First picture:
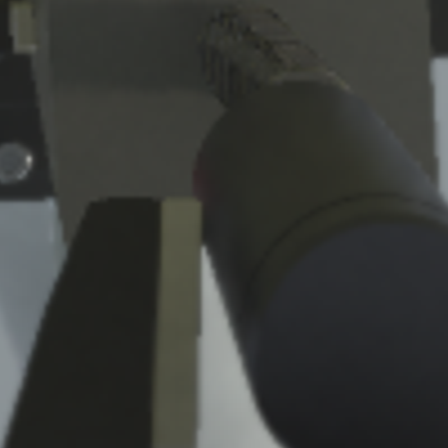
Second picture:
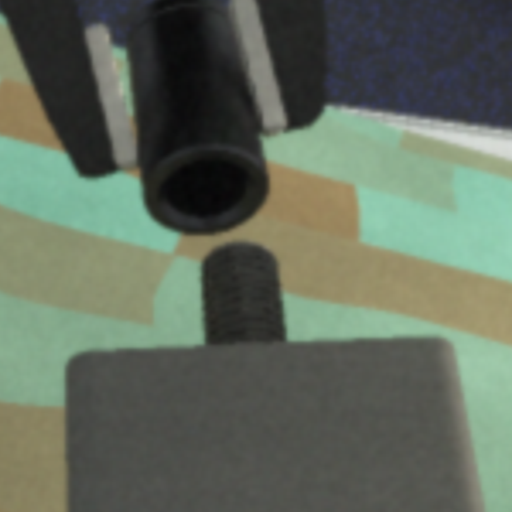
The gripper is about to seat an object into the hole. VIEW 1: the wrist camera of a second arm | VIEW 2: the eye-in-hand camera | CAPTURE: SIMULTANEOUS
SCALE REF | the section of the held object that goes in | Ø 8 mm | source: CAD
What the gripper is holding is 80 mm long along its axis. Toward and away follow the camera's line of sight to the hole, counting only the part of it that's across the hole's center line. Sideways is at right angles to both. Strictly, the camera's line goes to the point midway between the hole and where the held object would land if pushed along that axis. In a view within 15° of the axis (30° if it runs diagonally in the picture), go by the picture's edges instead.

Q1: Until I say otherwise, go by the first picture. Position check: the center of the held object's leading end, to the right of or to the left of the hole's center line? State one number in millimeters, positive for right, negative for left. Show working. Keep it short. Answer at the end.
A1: Tip at (305, 123), hole at (297, 184)
Gap along the axis ≈ 9.2 mm
Pushed straight in, it lands at (330, 164)
Its miss has a component of 38.9 px right
Scale that way ≈ 16.03 px/mm
Offset = 38.9 / 16.03 = 2.4 mm
Answer: +2.4

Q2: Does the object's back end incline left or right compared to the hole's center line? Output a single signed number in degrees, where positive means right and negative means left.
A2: -3

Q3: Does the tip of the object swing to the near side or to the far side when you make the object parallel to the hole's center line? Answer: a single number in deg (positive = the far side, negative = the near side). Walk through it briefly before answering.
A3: Tip at (305, 123)
30 mm back along its center line: (225, 27)
If it were straight, that would be at (246, 27)
The difference has a component of 10.9 px to the near side
At about 11.48 px/mm, that's 10.9 / 11.48 = 0.9 mm
Its back end leans asin(0.9 / 30) = 2° that way, so its tip points to the far side
Answer: -2
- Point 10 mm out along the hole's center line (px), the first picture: (273, 138)
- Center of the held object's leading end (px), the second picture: (238, 265)
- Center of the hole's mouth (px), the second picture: (206, 194)
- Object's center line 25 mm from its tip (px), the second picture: (258, 481)
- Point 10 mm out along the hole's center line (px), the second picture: (217, 266)
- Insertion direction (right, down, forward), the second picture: [-0.07, -0.75, 0.66]
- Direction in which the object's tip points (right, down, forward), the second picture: [-0.01, -0.76, 0.65]
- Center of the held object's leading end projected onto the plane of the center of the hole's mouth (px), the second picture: (227, 199)

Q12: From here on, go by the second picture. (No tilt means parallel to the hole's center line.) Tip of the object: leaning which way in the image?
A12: Right

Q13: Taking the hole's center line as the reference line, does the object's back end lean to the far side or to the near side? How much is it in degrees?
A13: 0°
